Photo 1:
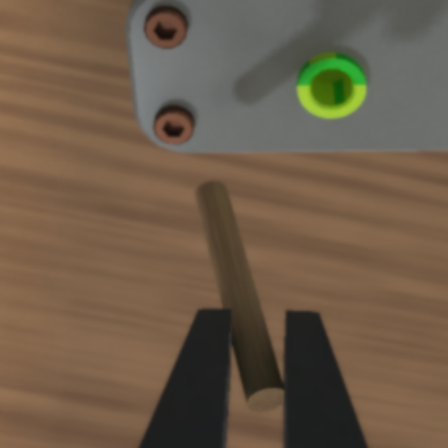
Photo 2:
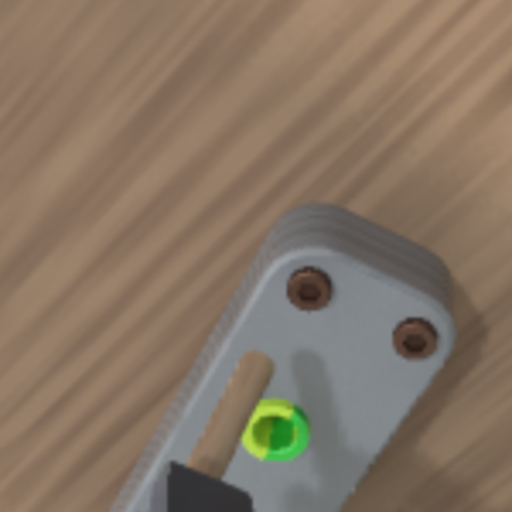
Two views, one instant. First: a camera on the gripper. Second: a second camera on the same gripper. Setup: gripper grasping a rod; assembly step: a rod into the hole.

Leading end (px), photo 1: [210, 192]
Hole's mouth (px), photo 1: [331, 88]
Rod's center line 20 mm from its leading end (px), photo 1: [244, 316]
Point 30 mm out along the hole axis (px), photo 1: [344, 232]
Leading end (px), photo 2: [258, 364]
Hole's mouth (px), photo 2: [274, 434]
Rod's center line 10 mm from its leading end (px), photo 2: [228, 422]
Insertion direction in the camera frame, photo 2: [0.08, -0.61, 0.79]
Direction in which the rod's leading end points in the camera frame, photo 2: [0.32, -0.68, 0.66]
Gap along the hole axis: 10.4 mm
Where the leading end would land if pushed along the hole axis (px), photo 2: [265, 316]
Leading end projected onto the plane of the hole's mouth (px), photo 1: [215, 147]
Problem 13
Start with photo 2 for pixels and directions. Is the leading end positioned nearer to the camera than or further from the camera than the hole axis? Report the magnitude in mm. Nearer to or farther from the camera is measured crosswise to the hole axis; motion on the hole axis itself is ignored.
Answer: 17.7 mm nearer
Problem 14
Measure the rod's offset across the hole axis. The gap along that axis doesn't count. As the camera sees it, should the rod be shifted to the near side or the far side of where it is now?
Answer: the far side
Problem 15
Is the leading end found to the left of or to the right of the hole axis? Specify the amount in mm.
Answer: 3.2 mm left
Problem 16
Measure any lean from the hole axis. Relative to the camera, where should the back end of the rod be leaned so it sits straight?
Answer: Toward the camera
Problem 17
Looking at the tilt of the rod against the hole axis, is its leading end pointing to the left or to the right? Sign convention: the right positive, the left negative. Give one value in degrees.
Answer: 13
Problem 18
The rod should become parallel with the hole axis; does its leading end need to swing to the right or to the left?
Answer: Left
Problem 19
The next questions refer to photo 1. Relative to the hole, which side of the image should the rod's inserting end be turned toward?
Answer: Right
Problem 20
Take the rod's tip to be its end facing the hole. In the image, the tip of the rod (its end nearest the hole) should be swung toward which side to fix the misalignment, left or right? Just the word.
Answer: right
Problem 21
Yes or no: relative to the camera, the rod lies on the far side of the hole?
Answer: Yes
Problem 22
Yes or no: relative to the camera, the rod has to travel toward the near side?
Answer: Yes
